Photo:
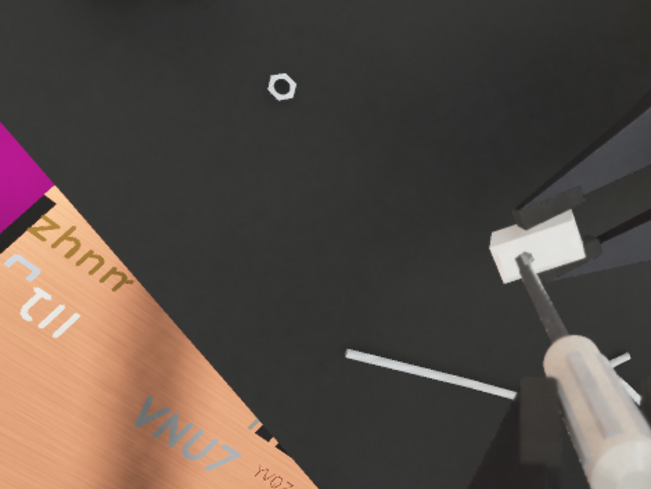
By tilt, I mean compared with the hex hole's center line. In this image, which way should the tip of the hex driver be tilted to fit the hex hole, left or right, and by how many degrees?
Right, 10 degrees
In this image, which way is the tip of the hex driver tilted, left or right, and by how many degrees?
Left, 10 degrees
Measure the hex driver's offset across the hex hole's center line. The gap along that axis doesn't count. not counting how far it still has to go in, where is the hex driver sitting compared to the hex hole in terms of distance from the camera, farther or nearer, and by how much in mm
nearer, 4.1 mm
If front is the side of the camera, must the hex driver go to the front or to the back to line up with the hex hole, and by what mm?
To the back, 4.1 mm.
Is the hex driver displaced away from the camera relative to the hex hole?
No
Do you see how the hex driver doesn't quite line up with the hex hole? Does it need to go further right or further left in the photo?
It needs to go further right.
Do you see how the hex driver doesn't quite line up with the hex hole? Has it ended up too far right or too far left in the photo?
It's ended up too far left.
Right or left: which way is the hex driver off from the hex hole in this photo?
It's off to the left.
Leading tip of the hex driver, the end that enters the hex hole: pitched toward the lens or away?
Away
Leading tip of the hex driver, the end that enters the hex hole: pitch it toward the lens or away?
Toward the lens
